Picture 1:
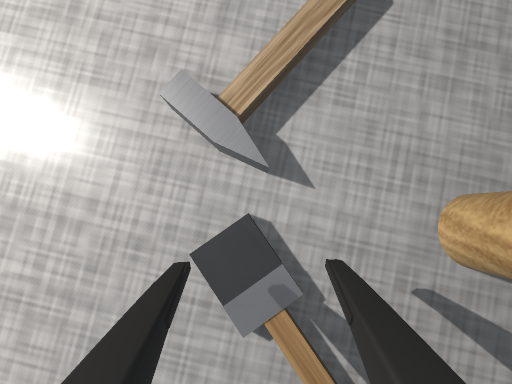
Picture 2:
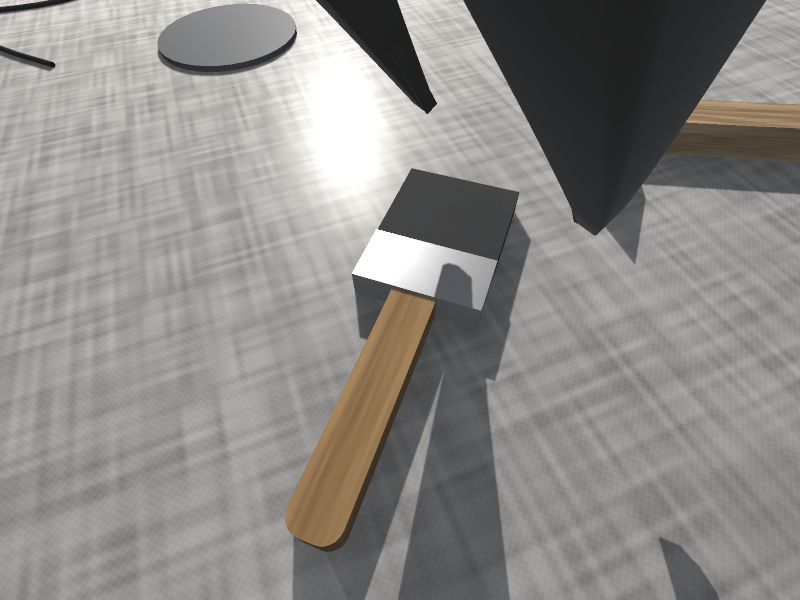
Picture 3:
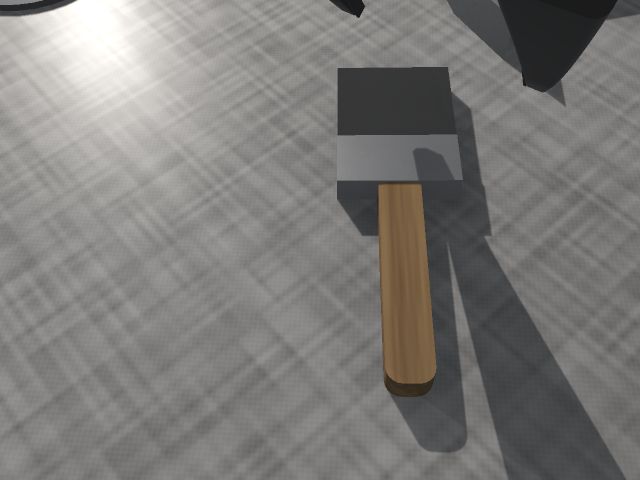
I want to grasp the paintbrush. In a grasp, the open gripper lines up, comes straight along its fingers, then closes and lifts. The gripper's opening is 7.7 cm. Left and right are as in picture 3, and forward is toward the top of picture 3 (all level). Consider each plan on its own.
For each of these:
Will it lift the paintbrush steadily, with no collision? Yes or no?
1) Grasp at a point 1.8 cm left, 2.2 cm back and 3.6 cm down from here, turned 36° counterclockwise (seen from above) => Yes
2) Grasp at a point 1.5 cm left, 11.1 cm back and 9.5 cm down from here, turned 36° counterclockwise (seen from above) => No
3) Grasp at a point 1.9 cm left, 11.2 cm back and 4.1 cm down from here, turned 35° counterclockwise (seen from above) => Yes
